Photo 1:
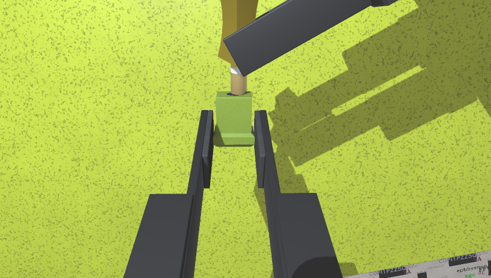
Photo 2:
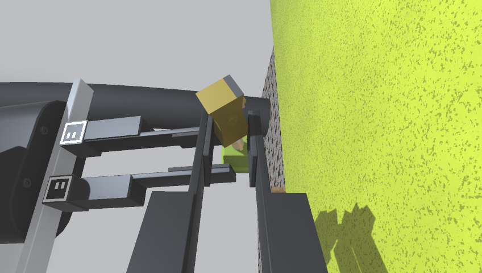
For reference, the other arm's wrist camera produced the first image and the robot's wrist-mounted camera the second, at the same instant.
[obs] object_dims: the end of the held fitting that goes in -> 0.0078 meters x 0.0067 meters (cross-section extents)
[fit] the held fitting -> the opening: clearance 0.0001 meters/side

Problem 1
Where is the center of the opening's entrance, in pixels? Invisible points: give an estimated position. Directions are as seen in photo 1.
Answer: x=233, y=94

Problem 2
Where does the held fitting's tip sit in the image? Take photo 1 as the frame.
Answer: x=237, y=92

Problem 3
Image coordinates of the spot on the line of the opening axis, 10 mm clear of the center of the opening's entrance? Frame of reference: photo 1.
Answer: x=233, y=72

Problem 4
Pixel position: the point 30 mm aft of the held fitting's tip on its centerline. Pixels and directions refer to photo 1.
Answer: x=238, y=26

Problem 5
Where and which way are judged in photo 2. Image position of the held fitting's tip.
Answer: x=237, y=144

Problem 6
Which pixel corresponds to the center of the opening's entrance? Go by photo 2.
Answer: x=236, y=141

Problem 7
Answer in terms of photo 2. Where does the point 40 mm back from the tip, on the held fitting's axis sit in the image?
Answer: x=223, y=104

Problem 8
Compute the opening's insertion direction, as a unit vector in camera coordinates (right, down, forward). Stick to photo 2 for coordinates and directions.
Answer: [-0.04, 0.46, 0.89]

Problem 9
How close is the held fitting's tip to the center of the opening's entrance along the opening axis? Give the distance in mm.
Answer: 0.7 mm

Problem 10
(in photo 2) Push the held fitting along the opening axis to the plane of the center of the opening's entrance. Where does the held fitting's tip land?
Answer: x=237, y=144

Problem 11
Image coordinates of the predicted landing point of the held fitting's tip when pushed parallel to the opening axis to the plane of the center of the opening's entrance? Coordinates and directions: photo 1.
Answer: x=237, y=93

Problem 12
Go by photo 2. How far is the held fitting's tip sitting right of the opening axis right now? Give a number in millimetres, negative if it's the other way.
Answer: 0.6

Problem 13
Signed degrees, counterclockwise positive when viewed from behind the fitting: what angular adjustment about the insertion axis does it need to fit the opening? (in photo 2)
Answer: -30

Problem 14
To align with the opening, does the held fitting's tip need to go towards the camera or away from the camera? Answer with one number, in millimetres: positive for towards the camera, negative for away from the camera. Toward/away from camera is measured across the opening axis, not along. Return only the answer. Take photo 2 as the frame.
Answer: -1.8

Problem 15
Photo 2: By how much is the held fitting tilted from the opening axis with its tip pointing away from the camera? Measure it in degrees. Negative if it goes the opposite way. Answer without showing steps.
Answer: 1

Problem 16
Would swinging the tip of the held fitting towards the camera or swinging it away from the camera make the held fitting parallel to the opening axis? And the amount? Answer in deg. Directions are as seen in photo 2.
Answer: Towards, 1°

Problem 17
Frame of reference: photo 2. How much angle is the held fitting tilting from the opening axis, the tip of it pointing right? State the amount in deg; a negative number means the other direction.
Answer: 11

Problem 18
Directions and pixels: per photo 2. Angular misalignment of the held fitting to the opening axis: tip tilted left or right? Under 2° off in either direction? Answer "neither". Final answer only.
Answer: Right
